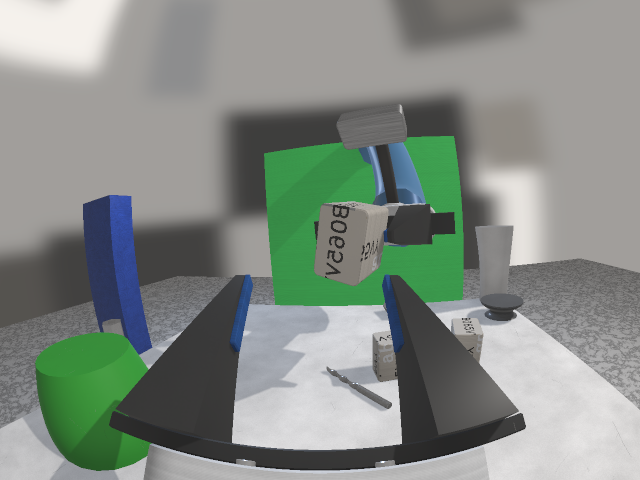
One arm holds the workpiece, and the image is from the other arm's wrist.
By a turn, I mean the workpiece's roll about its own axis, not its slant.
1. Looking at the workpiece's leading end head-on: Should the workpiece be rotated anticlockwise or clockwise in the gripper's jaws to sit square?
anticlockwise
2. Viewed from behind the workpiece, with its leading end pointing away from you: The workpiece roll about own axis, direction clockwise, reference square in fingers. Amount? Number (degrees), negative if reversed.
-14
